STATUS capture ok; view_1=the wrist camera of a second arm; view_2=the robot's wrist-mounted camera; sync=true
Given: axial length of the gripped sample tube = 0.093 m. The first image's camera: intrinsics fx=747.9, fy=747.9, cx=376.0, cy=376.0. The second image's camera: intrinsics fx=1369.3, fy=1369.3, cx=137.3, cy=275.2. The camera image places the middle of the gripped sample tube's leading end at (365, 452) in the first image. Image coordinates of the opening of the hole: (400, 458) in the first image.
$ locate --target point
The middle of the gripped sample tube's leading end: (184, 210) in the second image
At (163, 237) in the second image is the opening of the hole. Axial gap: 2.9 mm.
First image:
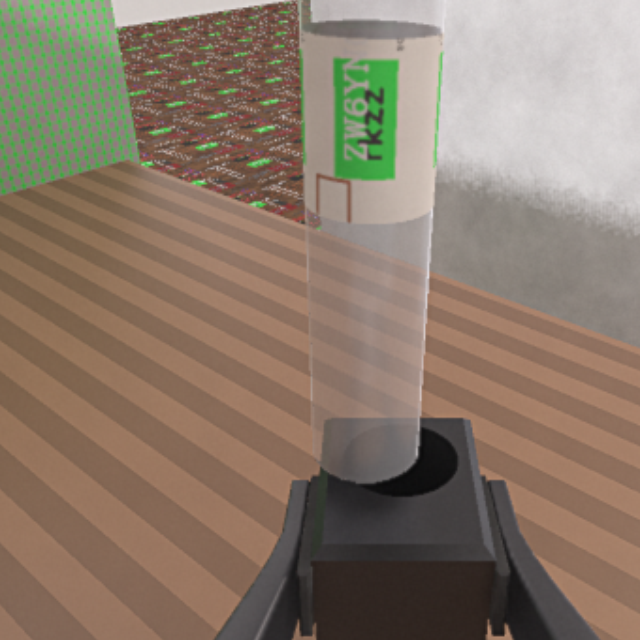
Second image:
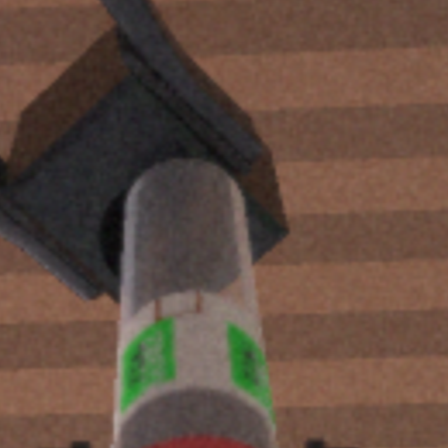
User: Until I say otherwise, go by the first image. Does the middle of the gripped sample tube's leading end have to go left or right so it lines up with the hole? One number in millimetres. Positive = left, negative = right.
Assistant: -6

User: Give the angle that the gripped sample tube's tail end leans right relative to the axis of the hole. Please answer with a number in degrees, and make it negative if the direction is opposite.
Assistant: 1.1

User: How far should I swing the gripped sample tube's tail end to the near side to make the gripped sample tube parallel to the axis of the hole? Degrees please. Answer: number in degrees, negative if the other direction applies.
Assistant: 0.9

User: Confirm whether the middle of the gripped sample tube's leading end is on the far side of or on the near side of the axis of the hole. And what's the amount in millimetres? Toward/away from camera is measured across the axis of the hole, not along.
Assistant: Near side, 2 mm

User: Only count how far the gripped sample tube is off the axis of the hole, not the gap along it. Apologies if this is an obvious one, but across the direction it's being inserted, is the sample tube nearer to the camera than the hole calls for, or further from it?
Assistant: nearer

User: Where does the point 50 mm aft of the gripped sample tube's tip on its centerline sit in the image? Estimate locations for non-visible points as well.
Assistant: (369, 174)

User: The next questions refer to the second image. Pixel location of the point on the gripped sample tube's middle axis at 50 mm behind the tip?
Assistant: (191, 372)

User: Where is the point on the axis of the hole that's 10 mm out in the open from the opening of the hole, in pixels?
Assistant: (164, 263)

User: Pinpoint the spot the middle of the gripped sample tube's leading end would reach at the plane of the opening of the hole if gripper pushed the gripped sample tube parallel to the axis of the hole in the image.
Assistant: (184, 203)

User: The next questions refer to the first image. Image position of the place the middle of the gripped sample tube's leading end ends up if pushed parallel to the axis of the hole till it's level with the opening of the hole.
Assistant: (365, 465)

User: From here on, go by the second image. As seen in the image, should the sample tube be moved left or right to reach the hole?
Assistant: Left

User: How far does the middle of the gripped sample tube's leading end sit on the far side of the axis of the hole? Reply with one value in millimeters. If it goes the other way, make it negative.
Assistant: -6

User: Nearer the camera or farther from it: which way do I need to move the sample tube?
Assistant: Farther from it.
